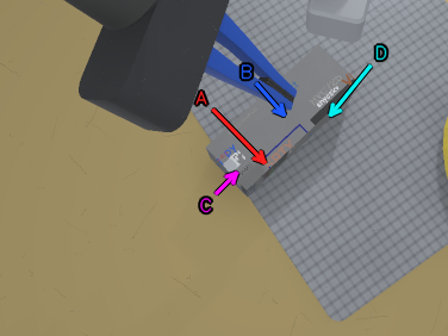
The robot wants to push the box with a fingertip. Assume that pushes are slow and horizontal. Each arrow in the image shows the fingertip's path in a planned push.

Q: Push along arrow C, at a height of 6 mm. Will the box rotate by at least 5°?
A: No.
